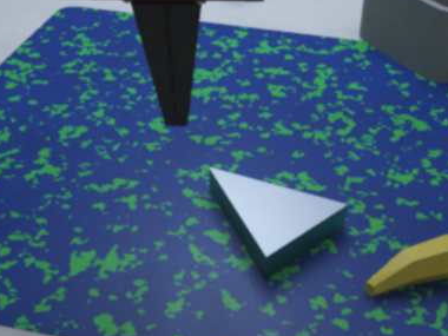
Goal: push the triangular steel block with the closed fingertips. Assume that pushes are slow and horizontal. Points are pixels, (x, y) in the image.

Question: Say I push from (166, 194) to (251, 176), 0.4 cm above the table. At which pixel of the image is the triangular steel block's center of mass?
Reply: (272, 219)

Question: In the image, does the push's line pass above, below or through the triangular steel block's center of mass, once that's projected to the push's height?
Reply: Above it

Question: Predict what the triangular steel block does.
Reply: It slides, and turns clockwise by about 35° (seen from above).
